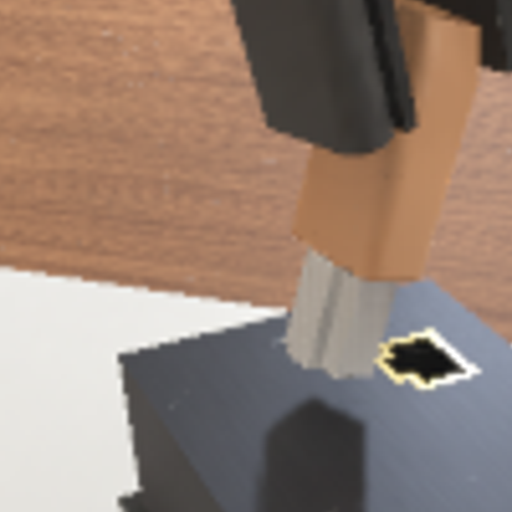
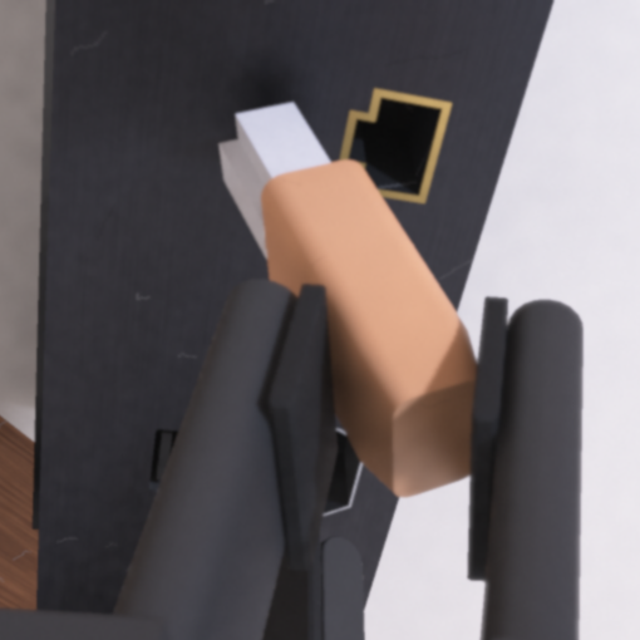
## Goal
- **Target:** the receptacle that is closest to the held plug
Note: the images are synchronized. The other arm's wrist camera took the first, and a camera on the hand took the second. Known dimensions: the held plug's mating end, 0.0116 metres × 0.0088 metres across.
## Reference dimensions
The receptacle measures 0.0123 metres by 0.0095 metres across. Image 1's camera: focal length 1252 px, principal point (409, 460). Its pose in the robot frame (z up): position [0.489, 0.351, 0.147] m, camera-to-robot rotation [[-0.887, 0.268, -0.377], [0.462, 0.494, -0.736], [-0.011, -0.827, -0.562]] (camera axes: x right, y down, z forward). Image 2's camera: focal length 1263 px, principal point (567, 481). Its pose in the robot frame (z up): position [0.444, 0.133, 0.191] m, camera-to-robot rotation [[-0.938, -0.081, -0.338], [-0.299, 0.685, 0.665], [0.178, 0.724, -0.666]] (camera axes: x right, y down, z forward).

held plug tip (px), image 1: (327, 359)
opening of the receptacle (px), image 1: (426, 359)
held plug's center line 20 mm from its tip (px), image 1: (364, 221)
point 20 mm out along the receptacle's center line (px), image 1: (425, 230)
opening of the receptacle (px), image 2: (400, 148)
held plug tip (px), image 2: (268, 150)
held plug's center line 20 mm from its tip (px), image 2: (332, 259)
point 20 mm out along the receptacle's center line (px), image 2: (417, 248)
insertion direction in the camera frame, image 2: [-0.18, -0.72, 0.67]
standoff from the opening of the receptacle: 4.4 mm
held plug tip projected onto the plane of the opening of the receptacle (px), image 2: (267, 129)
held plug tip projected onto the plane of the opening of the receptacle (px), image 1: (329, 387)
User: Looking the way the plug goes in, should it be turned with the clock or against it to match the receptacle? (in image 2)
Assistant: With it
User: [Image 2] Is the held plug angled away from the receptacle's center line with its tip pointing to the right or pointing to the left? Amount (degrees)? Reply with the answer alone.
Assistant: 18° left
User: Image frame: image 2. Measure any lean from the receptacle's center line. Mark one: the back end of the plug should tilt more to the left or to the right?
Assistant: left
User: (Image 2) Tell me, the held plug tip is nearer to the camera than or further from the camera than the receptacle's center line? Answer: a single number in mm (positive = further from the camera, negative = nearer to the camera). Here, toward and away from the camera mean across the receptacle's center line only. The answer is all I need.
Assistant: -3.5
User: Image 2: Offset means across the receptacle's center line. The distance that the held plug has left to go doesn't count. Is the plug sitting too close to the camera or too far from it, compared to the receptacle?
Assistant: Too close
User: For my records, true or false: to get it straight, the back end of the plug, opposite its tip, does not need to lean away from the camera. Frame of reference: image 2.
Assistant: True
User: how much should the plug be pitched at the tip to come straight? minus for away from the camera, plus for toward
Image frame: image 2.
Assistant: -5°
